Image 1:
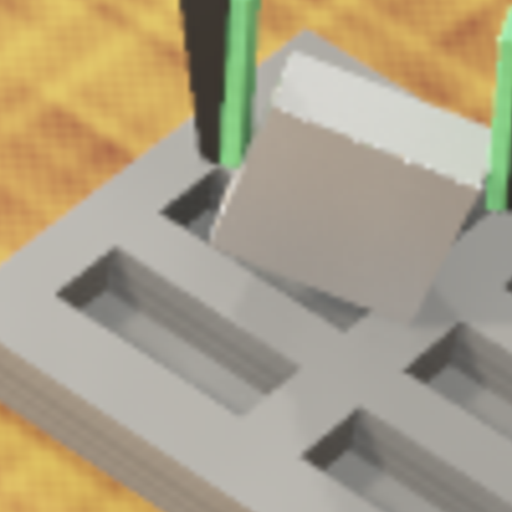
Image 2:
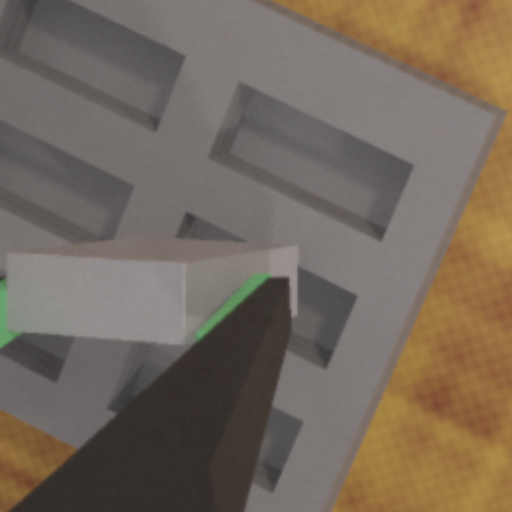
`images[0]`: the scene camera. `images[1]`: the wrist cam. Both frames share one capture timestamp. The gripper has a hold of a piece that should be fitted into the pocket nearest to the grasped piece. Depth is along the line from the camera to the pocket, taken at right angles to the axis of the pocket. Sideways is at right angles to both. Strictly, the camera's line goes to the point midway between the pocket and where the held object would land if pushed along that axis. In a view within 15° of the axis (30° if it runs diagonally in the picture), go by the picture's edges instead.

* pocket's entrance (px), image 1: (280,247)
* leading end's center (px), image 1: (317,257)
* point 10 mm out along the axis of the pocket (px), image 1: (298,176)
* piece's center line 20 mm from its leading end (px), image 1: (379,132)
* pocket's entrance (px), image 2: (255,290)
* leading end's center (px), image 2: (217,275)
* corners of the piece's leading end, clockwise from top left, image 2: (140,236), (298,245), (297,315), (139,303)
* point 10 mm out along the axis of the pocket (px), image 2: (219,308)
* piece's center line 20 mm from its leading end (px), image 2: (106,295)
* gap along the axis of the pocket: 2.0 mm
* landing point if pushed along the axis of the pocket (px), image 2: (224,271)
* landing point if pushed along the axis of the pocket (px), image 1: (313,272)
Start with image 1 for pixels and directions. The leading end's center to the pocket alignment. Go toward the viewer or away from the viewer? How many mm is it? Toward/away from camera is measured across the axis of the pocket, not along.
away, 2.3 mm
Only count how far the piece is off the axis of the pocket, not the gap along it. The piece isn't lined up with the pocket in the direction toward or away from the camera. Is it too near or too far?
Too near
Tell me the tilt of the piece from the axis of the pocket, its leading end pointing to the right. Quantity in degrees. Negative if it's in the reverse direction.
-8
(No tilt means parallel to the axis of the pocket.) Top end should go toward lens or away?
away
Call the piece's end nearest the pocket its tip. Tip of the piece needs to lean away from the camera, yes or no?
No
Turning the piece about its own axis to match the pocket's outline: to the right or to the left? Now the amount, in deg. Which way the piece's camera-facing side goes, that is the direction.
left, 24 degrees
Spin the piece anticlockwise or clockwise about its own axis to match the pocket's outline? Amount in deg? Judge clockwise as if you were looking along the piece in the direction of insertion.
clockwise, 24 degrees
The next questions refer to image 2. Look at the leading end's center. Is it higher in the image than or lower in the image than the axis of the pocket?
higher
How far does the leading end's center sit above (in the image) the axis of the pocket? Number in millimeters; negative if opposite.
3.6
